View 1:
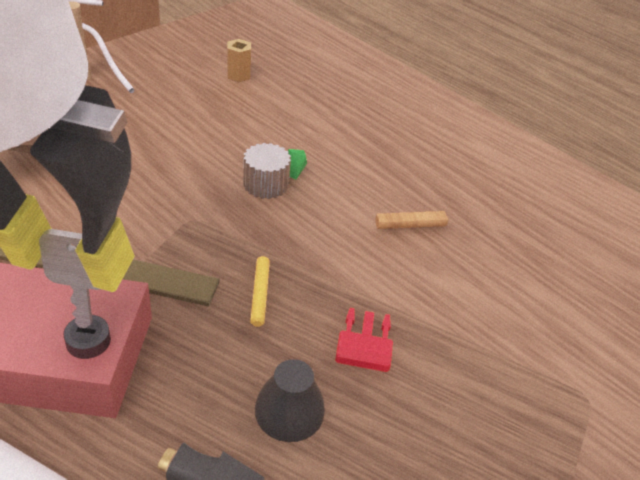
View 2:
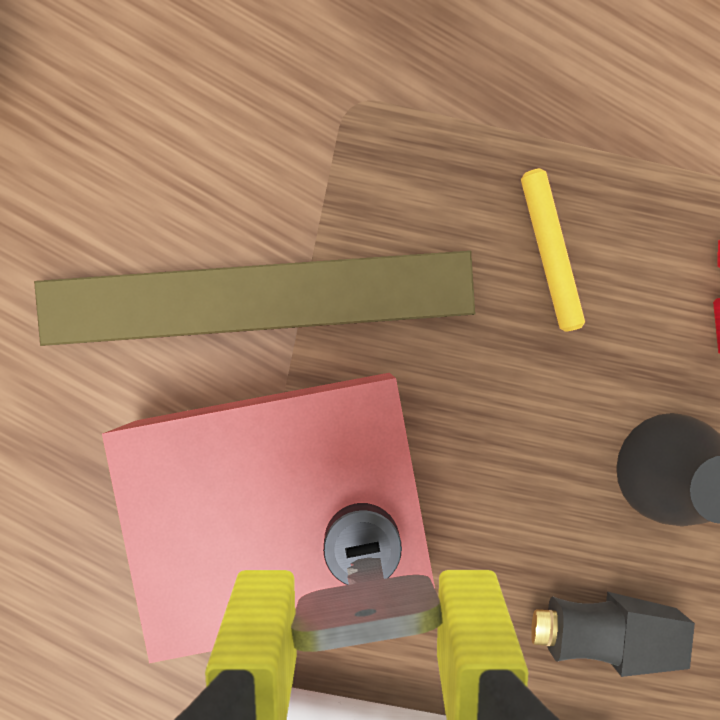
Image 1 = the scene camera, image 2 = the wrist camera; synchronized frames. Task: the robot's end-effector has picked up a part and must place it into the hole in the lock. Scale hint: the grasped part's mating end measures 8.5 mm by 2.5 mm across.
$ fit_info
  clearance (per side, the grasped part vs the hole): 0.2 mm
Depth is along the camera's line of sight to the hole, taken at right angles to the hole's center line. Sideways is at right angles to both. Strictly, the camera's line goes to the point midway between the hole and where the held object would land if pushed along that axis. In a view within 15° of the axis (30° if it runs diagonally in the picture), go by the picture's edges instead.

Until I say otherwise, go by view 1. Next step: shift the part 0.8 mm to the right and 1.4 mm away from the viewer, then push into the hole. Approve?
Not yet. Swing the part's back end 3° to the left and 5° toward the viewer, pivoting on its leading end. Then make that move, and guide it straight in.
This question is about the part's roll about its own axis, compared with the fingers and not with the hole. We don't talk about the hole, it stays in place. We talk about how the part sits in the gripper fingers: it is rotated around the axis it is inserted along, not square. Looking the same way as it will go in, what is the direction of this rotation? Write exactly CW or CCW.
CCW
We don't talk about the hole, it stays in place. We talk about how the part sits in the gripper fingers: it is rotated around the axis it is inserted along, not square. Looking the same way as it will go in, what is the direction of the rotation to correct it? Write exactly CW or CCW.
CW
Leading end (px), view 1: [83, 325]
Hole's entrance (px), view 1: [86, 330]
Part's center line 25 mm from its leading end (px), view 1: [77, 284]
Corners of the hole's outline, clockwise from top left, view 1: [77, 327], [96, 329], [94, 334], [75, 331]
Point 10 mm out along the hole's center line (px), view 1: [83, 316]
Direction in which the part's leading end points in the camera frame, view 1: [-0.12, 0.79, 0.60]
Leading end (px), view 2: [364, 563]
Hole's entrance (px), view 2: [362, 549]
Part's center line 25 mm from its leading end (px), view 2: [365, 589]
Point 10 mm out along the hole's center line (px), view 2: [363, 563]
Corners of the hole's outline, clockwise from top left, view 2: [344, 547], [378, 541], [380, 551], [346, 558]
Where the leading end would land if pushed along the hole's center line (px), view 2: [363, 556]
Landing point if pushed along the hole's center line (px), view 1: [84, 333]
